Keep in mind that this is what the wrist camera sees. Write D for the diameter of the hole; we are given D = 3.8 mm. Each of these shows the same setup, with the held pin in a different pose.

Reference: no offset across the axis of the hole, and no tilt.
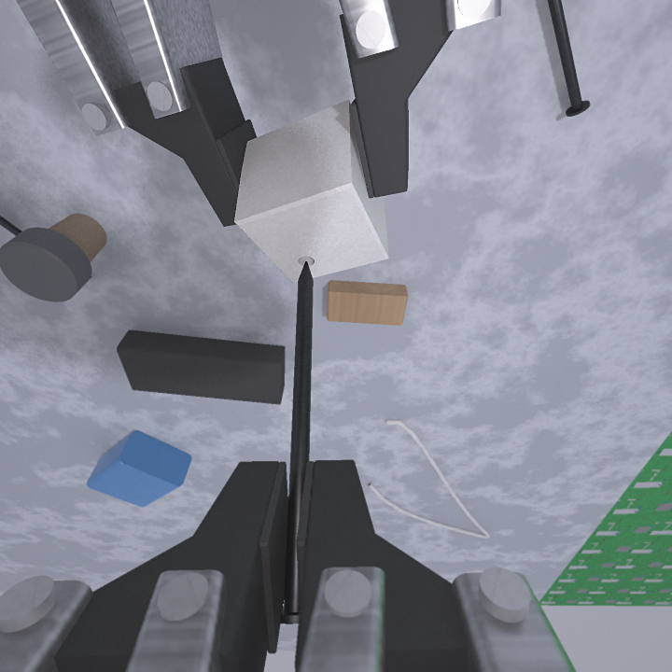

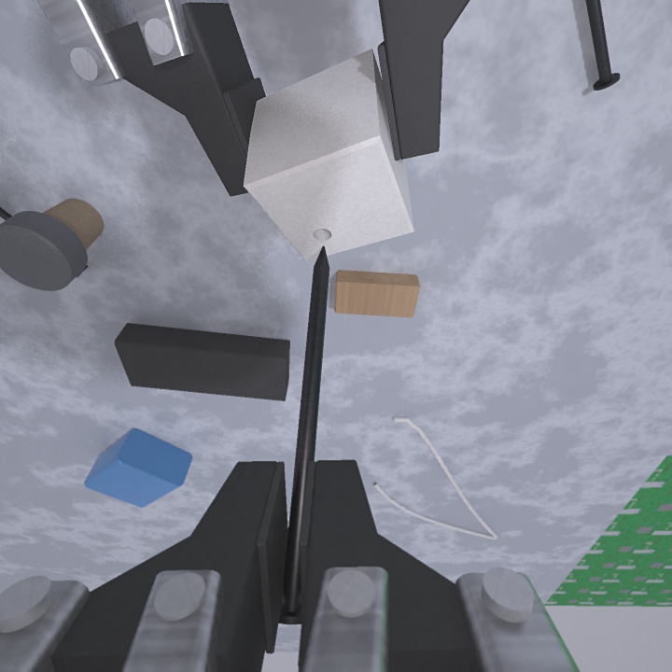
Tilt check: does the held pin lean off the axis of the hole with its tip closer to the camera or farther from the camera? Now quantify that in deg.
7.1° closer
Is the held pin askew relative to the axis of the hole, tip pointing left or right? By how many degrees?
3.9° right
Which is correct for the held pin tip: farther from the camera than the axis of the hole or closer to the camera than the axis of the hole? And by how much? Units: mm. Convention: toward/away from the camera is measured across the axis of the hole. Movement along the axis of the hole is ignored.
3 mm farther
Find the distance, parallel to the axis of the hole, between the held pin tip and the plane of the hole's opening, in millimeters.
0 mm

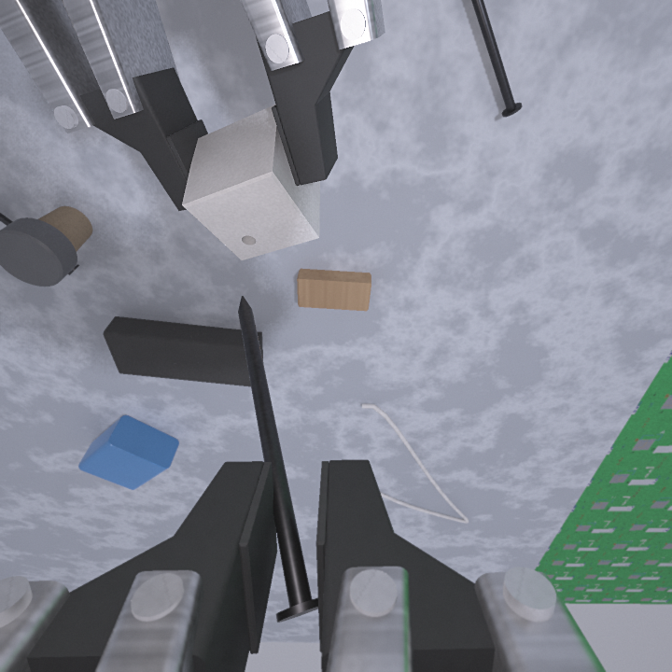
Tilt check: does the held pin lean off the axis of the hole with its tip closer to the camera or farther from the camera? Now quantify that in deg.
15.8° farther
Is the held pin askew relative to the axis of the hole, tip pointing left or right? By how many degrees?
11.9° left
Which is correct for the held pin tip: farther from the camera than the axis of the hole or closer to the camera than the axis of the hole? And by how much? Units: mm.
0 mm
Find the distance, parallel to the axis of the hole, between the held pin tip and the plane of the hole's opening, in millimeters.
17 mm

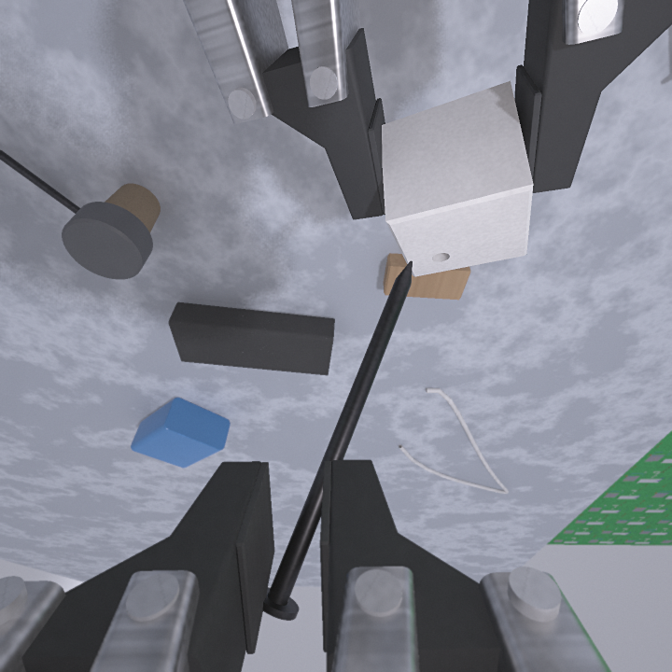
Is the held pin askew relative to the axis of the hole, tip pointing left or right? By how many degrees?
22.5° right
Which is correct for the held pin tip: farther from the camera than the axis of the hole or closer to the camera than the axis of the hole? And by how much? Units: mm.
4 mm closer
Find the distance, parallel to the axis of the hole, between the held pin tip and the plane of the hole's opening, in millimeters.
2 mm

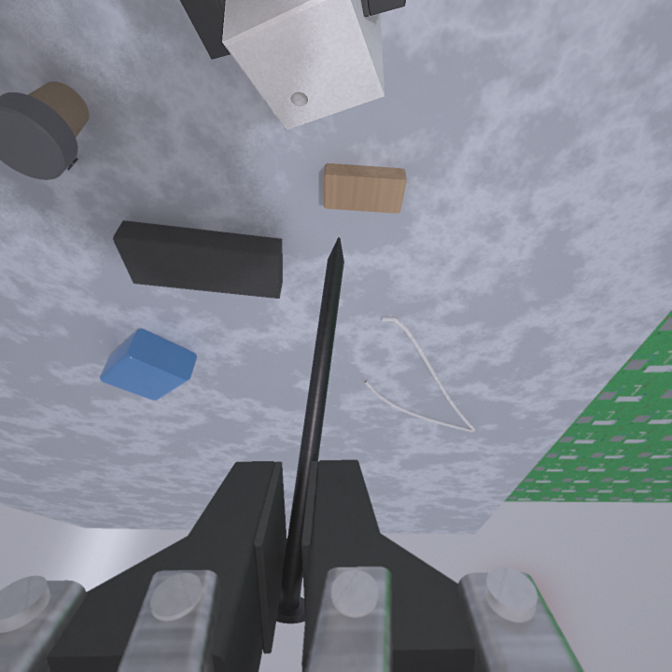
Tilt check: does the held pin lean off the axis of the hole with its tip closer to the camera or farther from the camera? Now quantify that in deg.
0.6° closer
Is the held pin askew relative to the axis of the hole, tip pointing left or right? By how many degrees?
7.8° right
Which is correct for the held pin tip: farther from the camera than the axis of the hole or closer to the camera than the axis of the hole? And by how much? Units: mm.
0 mm
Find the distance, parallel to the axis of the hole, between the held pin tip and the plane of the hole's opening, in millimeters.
33 mm

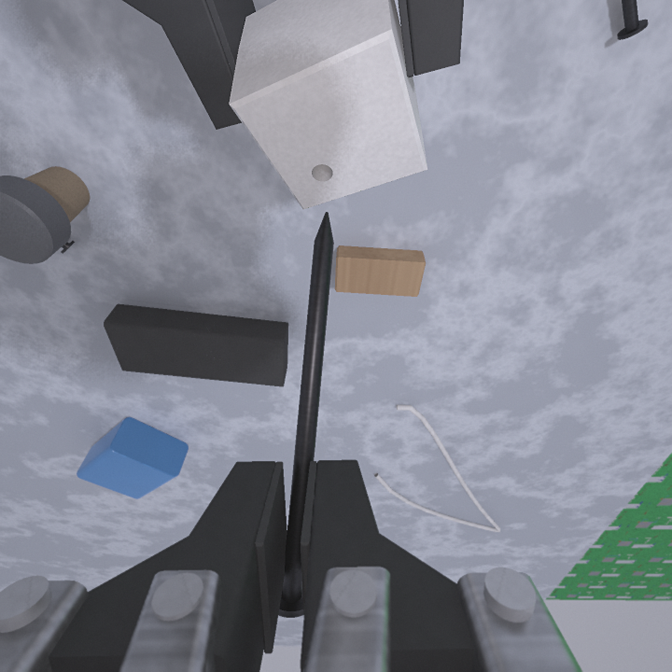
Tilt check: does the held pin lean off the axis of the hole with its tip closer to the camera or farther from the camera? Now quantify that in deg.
24.3° closer
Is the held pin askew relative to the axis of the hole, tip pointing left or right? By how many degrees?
4.8° right
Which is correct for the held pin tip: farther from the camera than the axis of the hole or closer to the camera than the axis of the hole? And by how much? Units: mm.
1 mm farther
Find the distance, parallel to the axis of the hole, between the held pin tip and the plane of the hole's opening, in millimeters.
8 mm

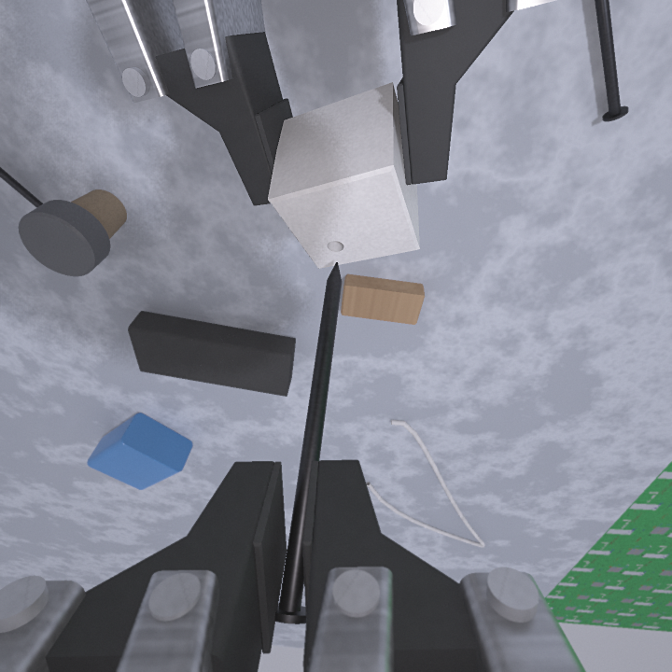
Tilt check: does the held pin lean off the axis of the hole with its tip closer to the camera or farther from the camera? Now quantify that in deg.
0.2° closer
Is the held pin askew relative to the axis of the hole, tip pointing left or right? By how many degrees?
3.0° right
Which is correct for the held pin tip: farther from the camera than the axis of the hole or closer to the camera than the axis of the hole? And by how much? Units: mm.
3 mm farther
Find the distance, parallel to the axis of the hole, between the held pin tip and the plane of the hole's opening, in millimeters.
2 mm

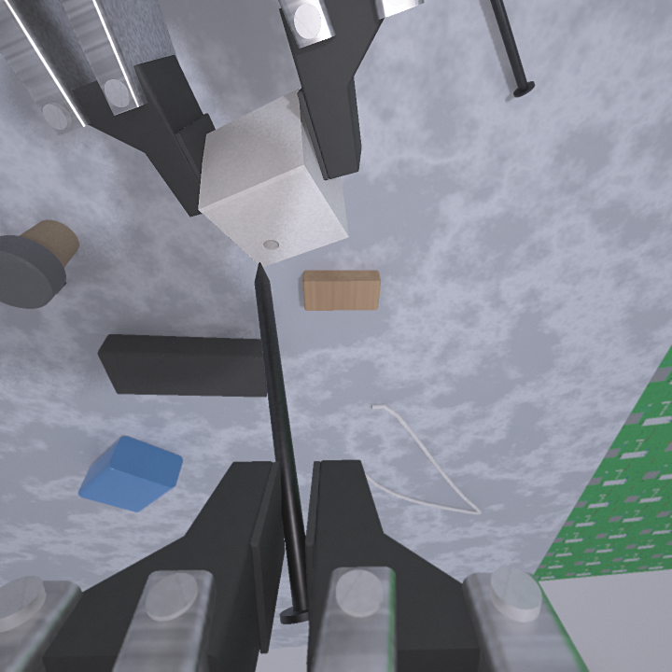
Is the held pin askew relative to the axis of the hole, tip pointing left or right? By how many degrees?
5.8° left
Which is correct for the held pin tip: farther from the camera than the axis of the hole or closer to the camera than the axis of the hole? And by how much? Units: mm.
3 mm closer
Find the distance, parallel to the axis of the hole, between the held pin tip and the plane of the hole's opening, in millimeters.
8 mm
